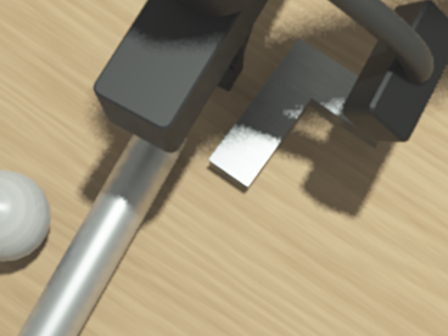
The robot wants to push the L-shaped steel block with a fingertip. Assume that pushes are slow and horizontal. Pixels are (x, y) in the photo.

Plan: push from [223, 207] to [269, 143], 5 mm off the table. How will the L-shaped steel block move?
It slides along with almost no turn.
